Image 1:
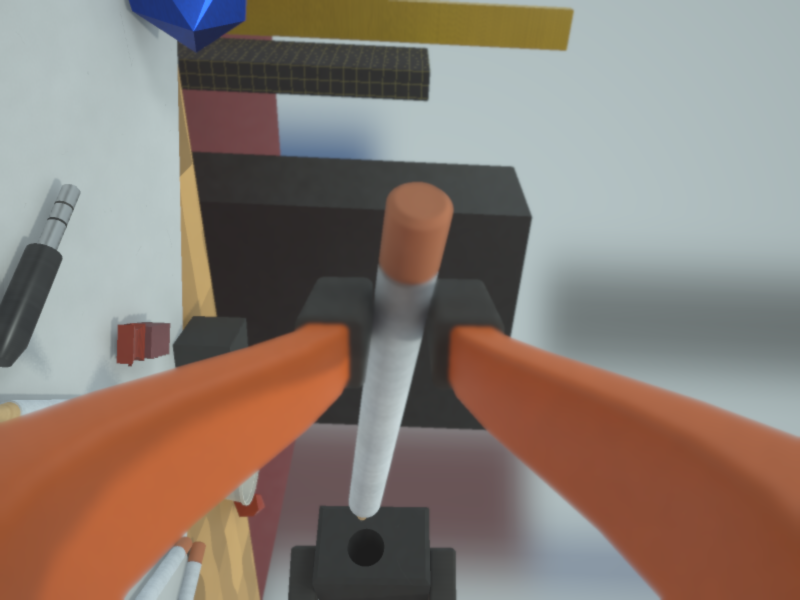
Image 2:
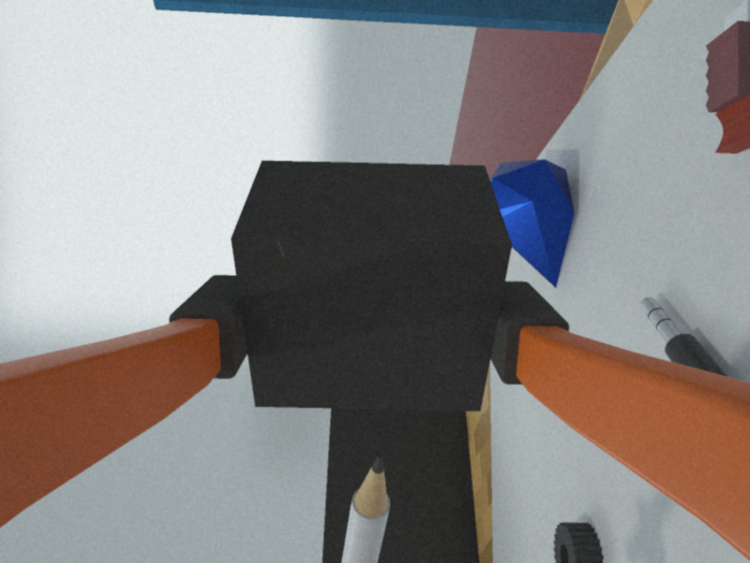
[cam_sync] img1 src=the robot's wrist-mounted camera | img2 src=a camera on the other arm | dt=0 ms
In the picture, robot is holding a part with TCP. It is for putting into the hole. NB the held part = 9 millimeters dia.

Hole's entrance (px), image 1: x=365, y=547
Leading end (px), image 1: x=361, y=520
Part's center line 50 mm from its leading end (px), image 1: x=373, y=454
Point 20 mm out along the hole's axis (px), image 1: x=363, y=527
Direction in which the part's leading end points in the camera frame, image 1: [-0.11, 0.59, 0.80]
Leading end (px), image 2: x=379, y=457
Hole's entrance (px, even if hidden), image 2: x=380, y=369
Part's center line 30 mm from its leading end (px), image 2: x=364, y=535
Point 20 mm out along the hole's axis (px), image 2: x=378, y=438
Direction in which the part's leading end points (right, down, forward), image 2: [0.12, -0.81, -0.57]
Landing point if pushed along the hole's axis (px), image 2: x=383, y=369
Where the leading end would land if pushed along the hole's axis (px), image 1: x=364, y=546
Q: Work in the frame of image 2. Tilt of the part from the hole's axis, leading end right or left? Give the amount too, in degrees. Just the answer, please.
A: Right, 6°
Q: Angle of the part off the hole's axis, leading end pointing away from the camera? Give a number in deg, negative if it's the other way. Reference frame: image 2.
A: +1
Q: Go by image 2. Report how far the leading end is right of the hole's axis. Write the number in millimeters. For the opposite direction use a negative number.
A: +0.5
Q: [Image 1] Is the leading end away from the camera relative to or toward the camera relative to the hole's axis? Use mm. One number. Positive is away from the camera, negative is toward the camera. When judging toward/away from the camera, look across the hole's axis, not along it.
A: +0.3
